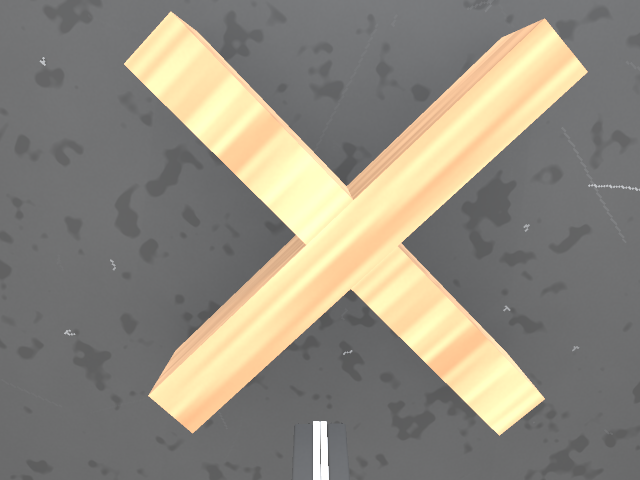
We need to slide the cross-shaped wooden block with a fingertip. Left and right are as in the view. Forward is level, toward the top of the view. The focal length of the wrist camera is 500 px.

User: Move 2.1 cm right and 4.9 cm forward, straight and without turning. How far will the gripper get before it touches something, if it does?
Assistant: About 3.0 cm

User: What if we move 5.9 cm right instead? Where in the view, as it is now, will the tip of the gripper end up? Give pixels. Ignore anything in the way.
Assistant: [545, 433]

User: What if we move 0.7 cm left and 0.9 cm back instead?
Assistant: [292, 464]
